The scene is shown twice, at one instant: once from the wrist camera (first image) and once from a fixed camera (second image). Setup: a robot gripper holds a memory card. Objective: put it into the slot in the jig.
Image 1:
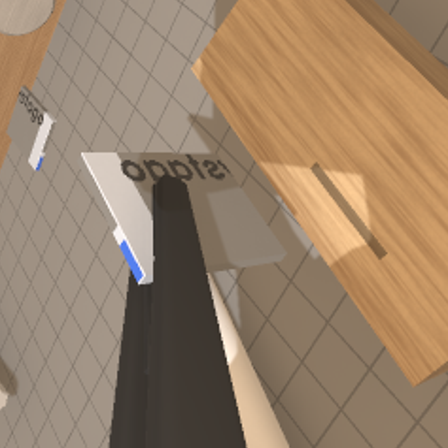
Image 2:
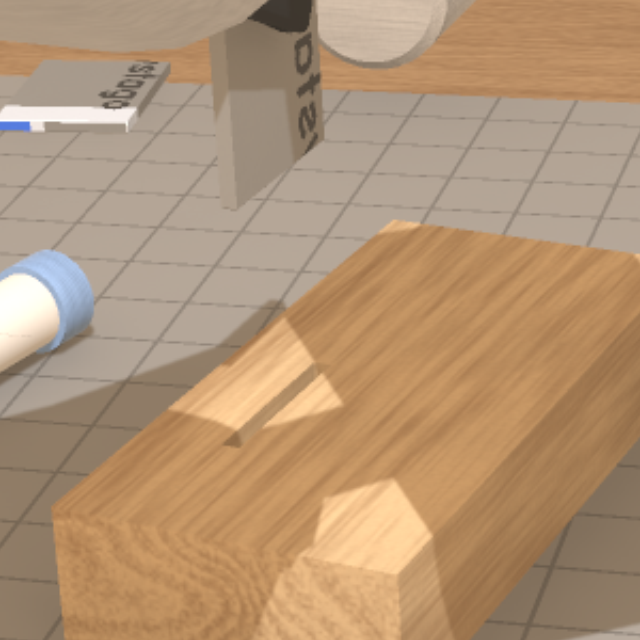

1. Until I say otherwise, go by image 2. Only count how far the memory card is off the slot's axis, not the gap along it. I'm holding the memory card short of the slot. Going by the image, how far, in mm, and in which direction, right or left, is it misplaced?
1 mm, right
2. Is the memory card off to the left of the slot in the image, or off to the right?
It's off to the right.
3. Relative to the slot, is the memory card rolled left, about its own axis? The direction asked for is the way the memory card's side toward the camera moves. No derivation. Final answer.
No
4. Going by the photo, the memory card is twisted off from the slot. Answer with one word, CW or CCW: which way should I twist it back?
CW
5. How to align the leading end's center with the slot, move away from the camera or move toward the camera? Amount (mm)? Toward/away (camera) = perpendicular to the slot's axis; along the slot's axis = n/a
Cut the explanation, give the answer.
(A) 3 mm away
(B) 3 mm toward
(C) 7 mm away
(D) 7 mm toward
B
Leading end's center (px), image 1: [247, 203]
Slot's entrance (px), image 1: [346, 208]
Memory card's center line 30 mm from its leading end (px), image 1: [117, 212]
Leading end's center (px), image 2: [274, 173]
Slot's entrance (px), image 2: [277, 403]
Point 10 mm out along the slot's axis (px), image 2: [272, 329]
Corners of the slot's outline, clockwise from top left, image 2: [221, 444], [313, 362], [331, 365], [239, 448]
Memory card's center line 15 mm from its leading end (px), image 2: [266, 54]
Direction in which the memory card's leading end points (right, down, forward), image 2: [0.04, 0.92, 0.38]
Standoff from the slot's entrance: 29 mm
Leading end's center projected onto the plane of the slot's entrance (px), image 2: [288, 393]
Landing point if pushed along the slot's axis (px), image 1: [337, 197]
